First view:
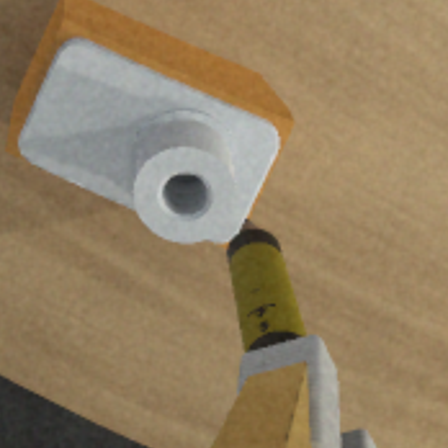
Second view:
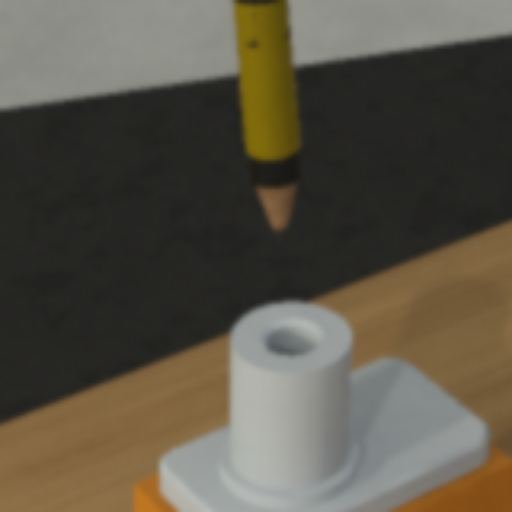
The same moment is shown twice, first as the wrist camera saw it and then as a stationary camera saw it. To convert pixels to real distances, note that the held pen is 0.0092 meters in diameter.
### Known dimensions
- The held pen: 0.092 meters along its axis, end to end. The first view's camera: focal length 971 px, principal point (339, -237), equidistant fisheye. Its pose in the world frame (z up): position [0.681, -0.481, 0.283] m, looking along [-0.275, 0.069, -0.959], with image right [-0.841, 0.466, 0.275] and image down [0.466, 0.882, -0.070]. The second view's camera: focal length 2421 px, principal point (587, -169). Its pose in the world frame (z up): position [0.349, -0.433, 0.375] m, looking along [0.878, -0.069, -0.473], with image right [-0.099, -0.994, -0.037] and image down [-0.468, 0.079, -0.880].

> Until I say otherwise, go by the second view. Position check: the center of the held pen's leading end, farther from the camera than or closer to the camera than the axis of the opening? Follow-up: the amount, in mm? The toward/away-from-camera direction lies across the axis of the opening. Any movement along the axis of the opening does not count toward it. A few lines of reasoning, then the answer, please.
The second view: leading end at (281, 241), opening at (291, 337)
The first view: leading end at (246, 221), opening at (185, 195)
Let g be the gap along the axis, d the offset away from the second view's camera, and s the offset to the right in the second view
s ≈ -2.1 mm
In the second view it looks 16.2 mm out along the axis: 0.82 g + 0.58 d = 16.2
In the first view it looks 11.1 mm across the axis (right is positive): -0.86 d - 0.52 s = 11.1
Solving: g = 28.0 mm, d = -11.6 mm
So: closer, 11.6 mm
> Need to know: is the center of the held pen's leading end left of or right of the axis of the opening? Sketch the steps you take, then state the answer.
Leading end at (281, 241), opening at (291, 337)
Gap along the axis ≈ 28.1 mm
Pushed straight in, it lands at (279, 376)
Its miss has a component of 11.8 px left
Scale that way ≈ 5.6 px/mm
Offset = 11.8 / 5.6 = 2.1 mm
So: left
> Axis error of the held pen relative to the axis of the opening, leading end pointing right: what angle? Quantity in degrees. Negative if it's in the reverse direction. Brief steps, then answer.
Leading end at (281, 241)
30 mm back along its center line: (268, 88)
If it were straight, that would be at (284, 89)
The difference has a component of 16.2 px left
At about 5.99 px/mm, that's 16.2 / 5.99 = 2.7 mm
Its back end leans asin(2.7 / 30) = 5° that way, so its leading end points right
So: +5
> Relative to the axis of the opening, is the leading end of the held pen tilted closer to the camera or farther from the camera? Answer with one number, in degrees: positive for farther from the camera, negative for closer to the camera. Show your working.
If it were straight, the held pen would be seen about 57° from end-on
It's seen about 58° from end-on
Its back end leans 58 - 57 = 1° farther from the camera, so its leading end points closer to the camera
So: -1
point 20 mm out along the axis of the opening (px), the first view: (185, 227)
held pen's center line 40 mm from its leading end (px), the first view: (272, 330)
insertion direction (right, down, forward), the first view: [-0.15, 0.13, 0.98]
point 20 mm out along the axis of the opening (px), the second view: (293, 243)
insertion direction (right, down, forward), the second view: [-0.07, 0.92, 0.39]
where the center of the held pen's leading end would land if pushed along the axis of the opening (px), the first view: (238, 177)
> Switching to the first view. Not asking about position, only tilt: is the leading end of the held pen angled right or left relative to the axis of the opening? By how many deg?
left, 1 degree
